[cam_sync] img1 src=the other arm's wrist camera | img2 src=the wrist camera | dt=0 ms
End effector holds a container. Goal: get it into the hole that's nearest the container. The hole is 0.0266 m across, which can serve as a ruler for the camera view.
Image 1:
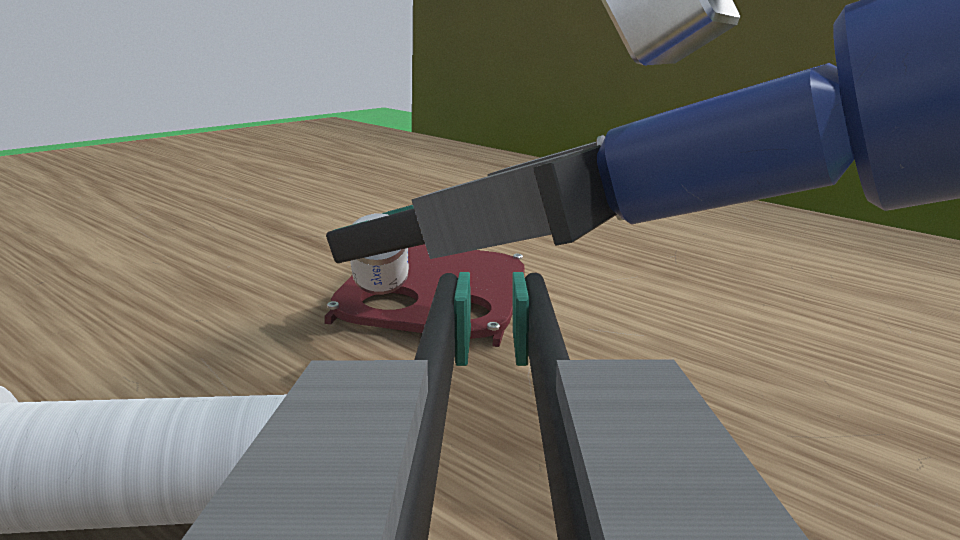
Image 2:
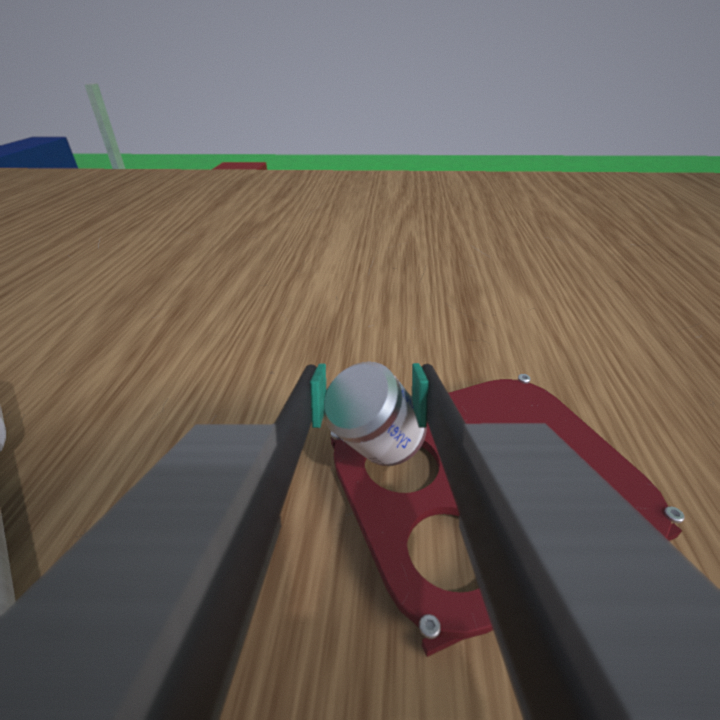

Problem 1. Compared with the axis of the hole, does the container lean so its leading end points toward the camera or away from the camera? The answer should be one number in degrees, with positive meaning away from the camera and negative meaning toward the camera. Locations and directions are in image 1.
31
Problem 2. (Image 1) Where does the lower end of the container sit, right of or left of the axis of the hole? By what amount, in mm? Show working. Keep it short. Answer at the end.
Leading end at [380, 274], hole at [389, 296]
Gap along the axis ≈ 11.7 mm
Pushed straight in, it lands at [381, 297]
Its miss has a component of 8.7 px left
Scale that way ≈ 2.19 px/mm
Offset = 8.7 / 2.19 = 4.0 mm
Answer: Left, 4.0 mm
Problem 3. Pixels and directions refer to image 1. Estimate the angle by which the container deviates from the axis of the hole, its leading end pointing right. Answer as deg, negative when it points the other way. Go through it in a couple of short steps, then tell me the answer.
Leading end at [380, 274]
10 mm back along its center line: [379, 260]
If it were straight, that would be at [380, 253]
The difference has a component of 1.0 px left
At about 2.28 px/mm, that's 1.0 / 2.28 = 0.4 mm
Its rear end leans asin(0.4 / 10) = 2° that way, so its leading end points right
Answer: 2
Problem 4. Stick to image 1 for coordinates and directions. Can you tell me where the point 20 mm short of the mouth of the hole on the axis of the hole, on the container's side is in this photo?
[389, 256]
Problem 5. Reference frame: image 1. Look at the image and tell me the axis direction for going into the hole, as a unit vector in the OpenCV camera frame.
[-0.05, 0.93, 0.37]
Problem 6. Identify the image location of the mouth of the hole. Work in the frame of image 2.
[401, 461]
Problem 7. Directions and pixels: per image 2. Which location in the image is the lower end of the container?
[393, 432]
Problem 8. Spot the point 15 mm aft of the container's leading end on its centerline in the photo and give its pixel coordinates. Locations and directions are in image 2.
[375, 415]
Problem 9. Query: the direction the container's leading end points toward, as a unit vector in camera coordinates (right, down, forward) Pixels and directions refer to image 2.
[0.44, 0.50, 0.75]
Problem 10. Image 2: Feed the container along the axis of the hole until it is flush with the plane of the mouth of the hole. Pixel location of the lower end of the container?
[392, 455]
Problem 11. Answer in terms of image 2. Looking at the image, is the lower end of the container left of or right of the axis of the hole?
Left
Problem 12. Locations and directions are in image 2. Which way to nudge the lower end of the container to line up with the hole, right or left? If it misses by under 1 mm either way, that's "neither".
Right
